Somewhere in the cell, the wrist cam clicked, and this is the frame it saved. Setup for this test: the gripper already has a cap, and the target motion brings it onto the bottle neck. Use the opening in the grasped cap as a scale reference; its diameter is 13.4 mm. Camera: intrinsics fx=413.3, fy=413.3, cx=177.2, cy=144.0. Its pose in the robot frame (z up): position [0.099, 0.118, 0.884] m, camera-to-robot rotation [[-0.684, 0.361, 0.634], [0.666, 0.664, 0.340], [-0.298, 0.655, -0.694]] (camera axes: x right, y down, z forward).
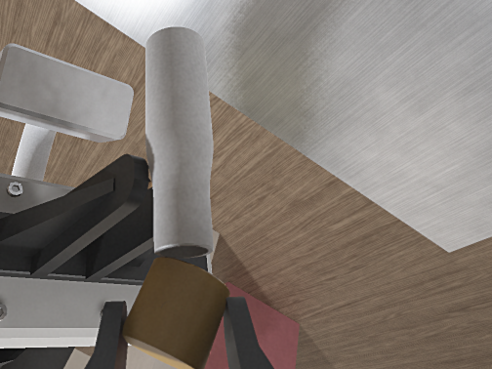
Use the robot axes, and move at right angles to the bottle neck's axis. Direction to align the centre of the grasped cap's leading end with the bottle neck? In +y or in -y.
-y
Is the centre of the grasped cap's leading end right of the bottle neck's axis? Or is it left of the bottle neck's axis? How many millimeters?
1 mm right
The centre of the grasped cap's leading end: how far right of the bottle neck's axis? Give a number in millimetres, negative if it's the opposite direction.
+1
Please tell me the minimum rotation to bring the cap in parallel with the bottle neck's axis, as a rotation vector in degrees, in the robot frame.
[-23, -12, 6]
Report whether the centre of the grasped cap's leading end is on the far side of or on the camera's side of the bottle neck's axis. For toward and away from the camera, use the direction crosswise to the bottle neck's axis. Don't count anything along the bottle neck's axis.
far side
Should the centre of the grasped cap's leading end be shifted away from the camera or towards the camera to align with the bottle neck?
towards
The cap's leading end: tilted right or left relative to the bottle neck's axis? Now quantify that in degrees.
25.1° right
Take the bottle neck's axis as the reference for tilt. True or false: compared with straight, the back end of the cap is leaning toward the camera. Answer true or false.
true
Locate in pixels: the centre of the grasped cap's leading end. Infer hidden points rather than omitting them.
(191, 276)
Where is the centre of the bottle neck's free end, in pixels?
(184, 252)
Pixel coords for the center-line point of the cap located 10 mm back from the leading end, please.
(171, 325)
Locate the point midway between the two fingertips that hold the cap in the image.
(175, 309)
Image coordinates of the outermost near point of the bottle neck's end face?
(183, 244)
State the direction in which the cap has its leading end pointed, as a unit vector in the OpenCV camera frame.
[0.39, -0.76, 0.51]
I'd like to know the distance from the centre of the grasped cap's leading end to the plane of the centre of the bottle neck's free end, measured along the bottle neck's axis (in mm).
4
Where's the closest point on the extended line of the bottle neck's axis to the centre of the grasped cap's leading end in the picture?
(184, 271)
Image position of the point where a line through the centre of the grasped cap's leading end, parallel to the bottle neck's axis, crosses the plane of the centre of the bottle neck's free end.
(190, 258)
